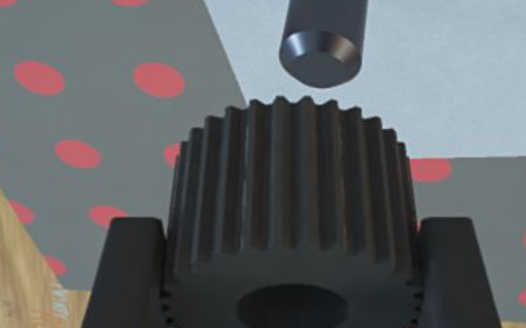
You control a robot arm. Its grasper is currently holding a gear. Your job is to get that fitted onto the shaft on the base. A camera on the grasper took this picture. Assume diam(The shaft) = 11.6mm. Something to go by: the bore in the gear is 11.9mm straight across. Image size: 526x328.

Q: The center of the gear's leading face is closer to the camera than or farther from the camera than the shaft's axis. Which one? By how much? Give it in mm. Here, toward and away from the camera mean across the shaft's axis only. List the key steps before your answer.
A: Leading end at (292, 168), shaft at (318, 70)
Gap along the axis ≈ 17.9 mm
Pushed straight on, it lands at (311, 56)
Its miss has a component of 12.4 px closer to the camera
Scale that way ≈ 4.87 px/mm
Offset = 12.4 / 4.87 = 2.5 mm
Final answer: closer, 2.5 mm
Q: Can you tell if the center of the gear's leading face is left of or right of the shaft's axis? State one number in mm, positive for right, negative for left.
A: -1.3
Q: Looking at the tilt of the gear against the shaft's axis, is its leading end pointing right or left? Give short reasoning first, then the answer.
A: Leading end at (292, 168)
10 mm back along its center line: (292, 247)
If it were straight, that would be at (279, 245)
The difference has a component of 12.9 px right
At about 9.13 px/mm, that's 12.9 / 9.13 = 1.4 mm
Its rear end leans asin(1.4 / 10) = 8° that way, so its leading end points left
Final answer: left
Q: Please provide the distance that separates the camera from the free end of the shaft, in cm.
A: 11.3 cm
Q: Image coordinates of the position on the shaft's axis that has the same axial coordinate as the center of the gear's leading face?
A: (300, 182)
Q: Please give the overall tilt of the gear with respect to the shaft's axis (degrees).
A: 8 degrees
